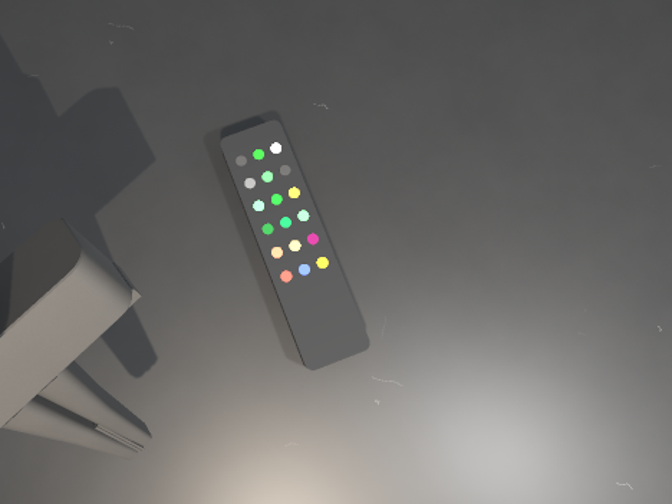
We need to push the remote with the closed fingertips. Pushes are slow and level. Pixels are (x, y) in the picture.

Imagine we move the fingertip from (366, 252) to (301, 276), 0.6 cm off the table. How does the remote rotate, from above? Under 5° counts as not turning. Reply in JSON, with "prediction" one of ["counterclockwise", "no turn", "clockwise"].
{"prediction": "clockwise"}
